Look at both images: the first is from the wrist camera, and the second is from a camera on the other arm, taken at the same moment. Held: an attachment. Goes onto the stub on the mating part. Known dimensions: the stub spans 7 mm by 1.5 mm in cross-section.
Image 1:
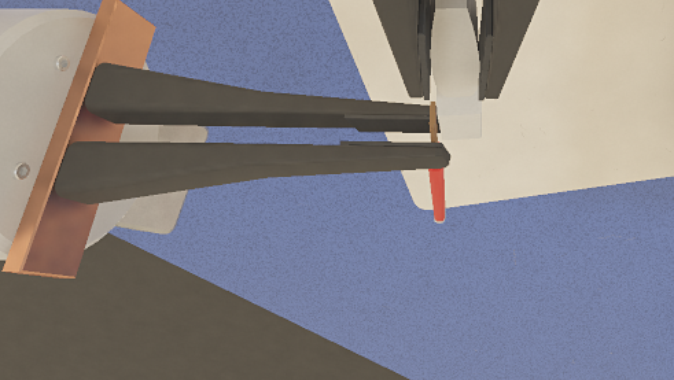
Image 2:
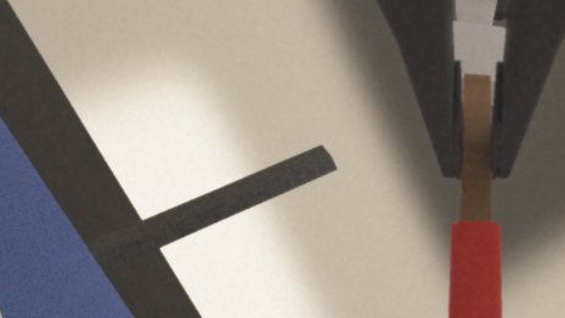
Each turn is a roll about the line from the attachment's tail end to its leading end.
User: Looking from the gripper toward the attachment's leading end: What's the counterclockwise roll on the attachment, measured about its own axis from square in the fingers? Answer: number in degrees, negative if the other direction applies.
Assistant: +2.9

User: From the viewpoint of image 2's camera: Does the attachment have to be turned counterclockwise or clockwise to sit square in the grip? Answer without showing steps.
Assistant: counterclockwise

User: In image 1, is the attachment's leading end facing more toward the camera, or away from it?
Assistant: away
